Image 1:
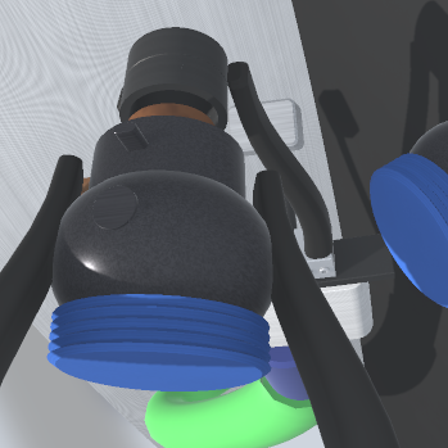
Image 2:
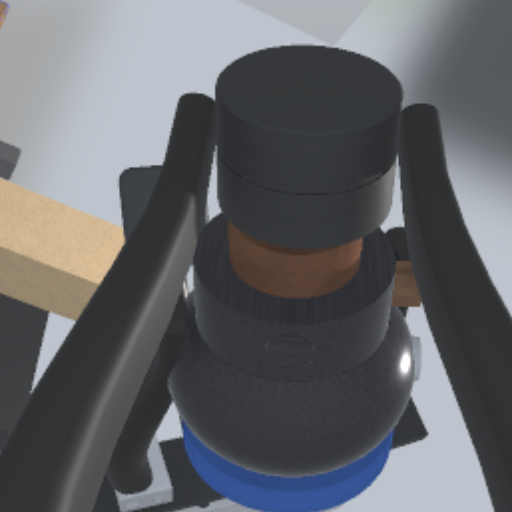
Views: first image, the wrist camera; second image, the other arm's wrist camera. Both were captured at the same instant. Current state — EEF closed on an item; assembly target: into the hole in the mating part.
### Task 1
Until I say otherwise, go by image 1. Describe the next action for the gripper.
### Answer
Move the item 5.0 mm away from the camera. Then guide it straight in.
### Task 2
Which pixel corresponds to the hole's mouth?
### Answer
[173, 119]
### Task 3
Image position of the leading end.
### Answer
[171, 131]
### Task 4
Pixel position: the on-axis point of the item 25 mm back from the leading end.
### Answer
[166, 206]
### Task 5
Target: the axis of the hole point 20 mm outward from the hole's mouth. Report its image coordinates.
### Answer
[169, 174]
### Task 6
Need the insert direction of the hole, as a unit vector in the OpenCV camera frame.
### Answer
[0.01, -0.81, 0.58]
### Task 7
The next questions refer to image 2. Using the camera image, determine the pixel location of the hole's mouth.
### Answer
[304, 194]
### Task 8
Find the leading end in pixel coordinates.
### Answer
[296, 213]
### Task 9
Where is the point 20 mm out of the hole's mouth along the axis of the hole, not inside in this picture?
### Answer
[302, 273]
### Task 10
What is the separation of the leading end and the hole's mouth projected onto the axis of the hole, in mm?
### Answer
8.3
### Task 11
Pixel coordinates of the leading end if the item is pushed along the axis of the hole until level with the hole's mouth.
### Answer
[297, 180]
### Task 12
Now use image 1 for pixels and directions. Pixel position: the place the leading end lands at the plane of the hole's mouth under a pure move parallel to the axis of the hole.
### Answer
[172, 109]
